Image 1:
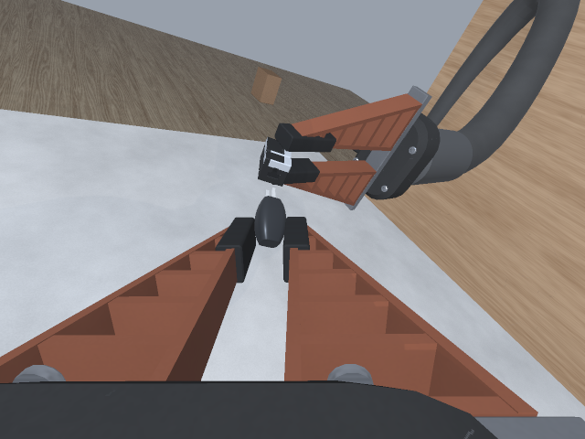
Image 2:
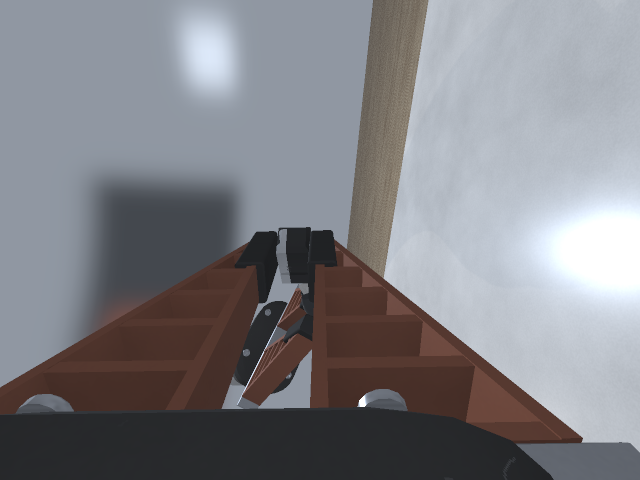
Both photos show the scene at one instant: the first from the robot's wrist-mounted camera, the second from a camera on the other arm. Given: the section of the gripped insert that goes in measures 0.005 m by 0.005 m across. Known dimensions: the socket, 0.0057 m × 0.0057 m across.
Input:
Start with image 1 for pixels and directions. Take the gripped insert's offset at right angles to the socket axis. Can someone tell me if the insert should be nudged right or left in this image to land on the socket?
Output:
It should be nudged right.
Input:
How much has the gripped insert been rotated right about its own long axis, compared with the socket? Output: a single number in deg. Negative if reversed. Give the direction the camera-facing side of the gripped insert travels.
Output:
7
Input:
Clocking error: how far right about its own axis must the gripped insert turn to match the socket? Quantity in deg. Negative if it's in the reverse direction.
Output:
-7
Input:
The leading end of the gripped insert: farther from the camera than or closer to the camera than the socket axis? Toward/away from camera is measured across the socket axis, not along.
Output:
Farther
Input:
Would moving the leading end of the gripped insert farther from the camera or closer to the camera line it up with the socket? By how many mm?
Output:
Closer, 1.7 mm
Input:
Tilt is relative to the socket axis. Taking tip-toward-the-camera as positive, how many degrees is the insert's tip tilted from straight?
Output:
19 degrees
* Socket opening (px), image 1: (274, 173)
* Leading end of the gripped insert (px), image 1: (271, 190)
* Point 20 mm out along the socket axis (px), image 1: (273, 197)
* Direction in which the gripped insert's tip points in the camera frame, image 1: [0.00, -0.88, 0.48]
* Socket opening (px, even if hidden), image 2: (297, 271)
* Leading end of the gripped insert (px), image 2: (303, 284)
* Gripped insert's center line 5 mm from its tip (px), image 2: (307, 290)
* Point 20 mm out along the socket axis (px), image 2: (300, 294)
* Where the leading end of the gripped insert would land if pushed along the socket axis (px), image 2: (302, 270)
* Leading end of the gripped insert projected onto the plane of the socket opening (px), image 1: (272, 175)
